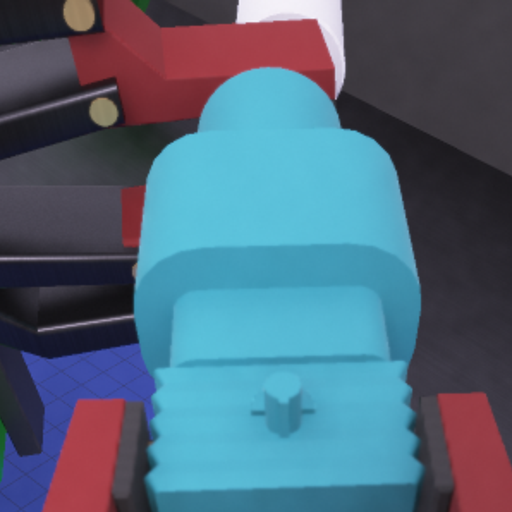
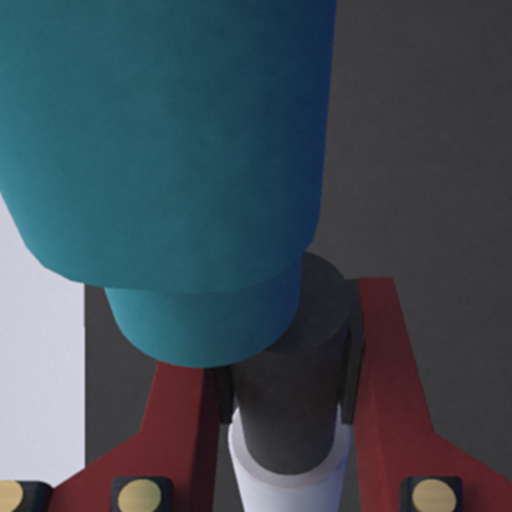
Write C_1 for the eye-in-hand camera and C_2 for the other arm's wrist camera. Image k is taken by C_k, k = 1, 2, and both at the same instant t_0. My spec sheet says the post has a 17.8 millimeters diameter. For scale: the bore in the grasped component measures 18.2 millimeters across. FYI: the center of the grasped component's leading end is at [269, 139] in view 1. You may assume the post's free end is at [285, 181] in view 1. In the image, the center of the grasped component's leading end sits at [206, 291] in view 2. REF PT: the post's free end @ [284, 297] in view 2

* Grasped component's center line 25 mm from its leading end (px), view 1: [273, 229]
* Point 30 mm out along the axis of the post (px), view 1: [282, 284]
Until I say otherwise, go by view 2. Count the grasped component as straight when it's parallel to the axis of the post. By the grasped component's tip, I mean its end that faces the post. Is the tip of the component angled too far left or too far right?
Too far left
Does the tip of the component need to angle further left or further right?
Further right
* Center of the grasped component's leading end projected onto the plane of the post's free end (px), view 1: [270, 128]
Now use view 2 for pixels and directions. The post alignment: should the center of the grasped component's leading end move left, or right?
Right
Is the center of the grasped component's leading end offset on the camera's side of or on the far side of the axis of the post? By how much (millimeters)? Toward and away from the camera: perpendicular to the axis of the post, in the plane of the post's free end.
0.6 mm to the camera's side
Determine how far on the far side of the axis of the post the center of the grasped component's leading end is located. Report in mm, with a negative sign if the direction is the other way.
-0.6
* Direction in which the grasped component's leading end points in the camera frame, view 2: [-0.01, 0.56, 0.83]
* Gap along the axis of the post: 3.8 mm
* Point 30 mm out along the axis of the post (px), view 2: [278, 100]
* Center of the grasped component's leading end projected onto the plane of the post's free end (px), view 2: [210, 309]
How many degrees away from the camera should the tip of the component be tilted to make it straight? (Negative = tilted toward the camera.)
2°
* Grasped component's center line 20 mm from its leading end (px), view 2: [188, 162]
